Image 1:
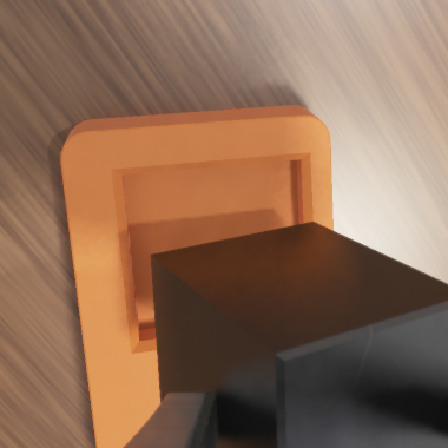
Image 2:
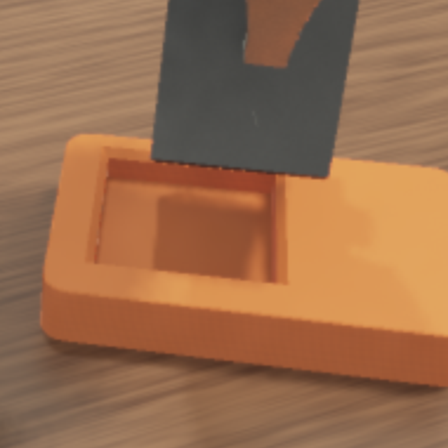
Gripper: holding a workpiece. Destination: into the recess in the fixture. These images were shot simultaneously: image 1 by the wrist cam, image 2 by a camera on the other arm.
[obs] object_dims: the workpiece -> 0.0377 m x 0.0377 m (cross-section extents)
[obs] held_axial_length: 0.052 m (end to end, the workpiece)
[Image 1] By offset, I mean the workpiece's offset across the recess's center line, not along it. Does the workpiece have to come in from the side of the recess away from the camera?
Yes
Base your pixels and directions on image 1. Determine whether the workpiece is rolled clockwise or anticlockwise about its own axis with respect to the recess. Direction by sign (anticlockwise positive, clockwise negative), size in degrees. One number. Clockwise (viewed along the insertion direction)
-2
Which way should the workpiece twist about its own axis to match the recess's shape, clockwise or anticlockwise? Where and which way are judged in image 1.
anticlockwise
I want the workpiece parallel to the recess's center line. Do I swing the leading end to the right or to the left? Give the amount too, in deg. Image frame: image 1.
20° right
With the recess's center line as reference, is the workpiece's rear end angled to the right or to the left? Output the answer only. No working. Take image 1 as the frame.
right
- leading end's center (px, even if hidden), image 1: (238, 318)
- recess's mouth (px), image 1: (220, 253)
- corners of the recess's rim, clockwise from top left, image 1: (121, 177), (302, 161), (309, 321), (139, 345)
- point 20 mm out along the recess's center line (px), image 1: (229, 286)
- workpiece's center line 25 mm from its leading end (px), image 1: (297, 365)
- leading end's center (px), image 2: (237, 148)
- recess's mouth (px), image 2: (189, 211)
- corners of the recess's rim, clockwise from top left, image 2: (109, 151), (276, 168), (279, 278), (94, 257)
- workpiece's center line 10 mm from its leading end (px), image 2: (243, 105)
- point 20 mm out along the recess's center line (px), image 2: (200, 142)
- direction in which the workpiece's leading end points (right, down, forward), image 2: [-0.05, 0.92, 0.38]
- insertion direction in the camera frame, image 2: [0.00, 0.74, 0.67]
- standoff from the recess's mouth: 18.2 mm
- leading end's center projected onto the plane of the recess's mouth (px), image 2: (225, 210)
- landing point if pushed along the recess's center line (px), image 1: (229, 286)
